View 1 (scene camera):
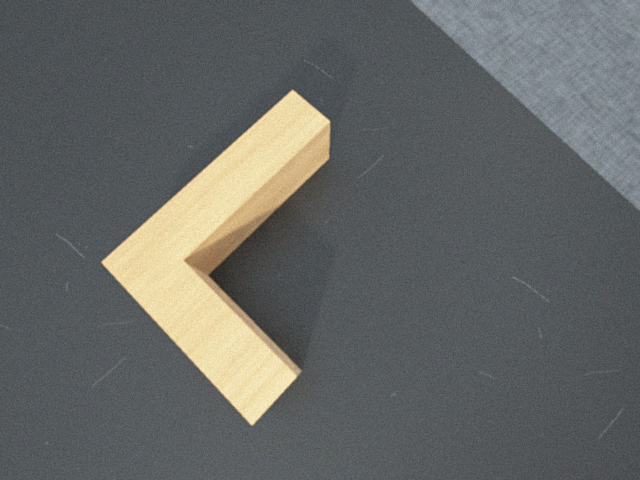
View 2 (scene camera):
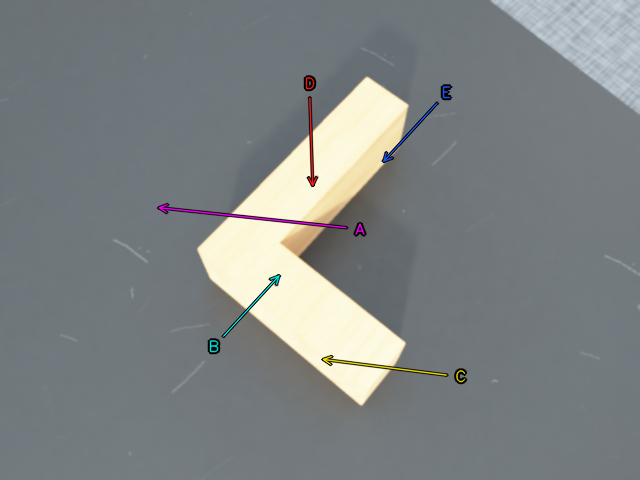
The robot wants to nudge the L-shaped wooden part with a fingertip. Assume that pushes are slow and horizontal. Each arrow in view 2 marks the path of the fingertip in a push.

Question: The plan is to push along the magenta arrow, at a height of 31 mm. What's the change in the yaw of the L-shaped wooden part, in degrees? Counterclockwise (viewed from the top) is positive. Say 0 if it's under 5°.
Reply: 17
